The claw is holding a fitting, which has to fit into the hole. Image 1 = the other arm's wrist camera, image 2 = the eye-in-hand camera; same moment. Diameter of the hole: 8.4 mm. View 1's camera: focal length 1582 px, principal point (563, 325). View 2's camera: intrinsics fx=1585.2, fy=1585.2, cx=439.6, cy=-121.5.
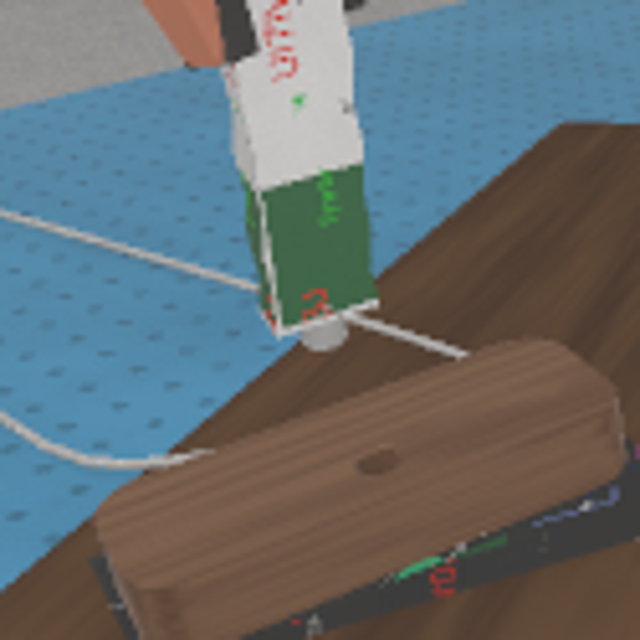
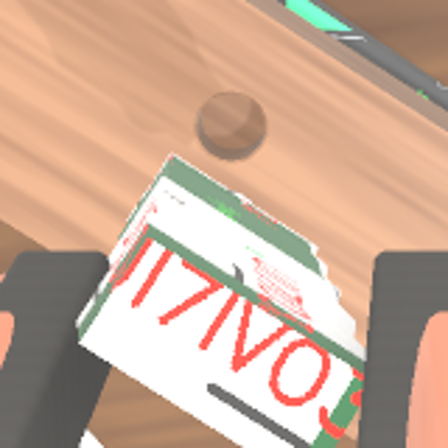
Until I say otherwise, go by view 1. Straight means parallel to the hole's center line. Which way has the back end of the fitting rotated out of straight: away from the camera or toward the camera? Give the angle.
Toward the camera, 11°

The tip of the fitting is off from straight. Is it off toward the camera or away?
away

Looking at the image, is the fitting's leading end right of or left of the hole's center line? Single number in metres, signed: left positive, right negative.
0.0044

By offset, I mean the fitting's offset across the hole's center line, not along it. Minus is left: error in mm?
-4.4 mm

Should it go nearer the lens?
Yes

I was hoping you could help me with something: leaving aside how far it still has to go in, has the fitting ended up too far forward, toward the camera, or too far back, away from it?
back
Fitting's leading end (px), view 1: (323, 336)
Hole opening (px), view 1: (378, 461)
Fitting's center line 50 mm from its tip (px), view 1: (288, 68)
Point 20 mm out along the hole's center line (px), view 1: (355, 360)
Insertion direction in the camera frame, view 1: [0.14, 0.88, 0.45]
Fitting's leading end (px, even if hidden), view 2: (223, 227)
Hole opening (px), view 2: (230, 127)
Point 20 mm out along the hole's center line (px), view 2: (216, 171)
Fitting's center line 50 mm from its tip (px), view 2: (226, 301)
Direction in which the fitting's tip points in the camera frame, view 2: [-0.14, 0.10, 0.98]
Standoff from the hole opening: 0.0245 m
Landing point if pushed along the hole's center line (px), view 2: (239, 166)
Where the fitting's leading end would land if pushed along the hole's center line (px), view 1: (352, 460)
